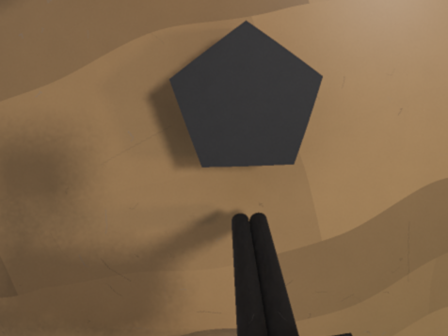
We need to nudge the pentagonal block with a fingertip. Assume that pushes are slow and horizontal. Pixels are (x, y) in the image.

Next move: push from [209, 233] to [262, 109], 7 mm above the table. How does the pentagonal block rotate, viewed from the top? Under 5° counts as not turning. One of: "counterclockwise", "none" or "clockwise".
counterclockwise

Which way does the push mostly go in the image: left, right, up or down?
up
